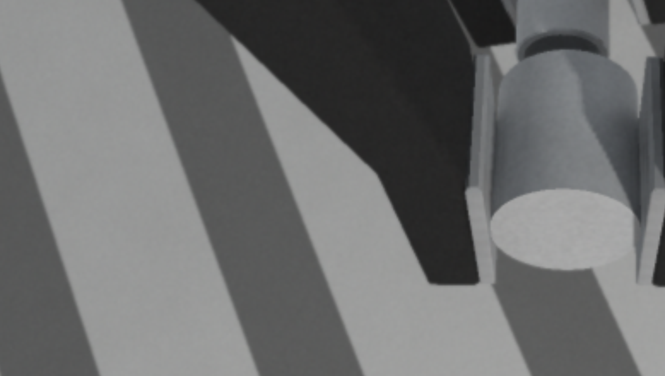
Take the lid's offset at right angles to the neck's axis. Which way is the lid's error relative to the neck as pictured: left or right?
Right
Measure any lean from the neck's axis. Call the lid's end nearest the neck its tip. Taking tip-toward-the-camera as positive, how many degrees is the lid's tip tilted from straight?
-7.7 degrees
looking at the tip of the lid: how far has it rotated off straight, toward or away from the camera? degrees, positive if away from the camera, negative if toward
+7.7°
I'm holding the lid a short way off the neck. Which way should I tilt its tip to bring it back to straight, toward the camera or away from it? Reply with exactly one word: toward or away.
toward
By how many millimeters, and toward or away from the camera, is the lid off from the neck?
1 mm away from the camera.
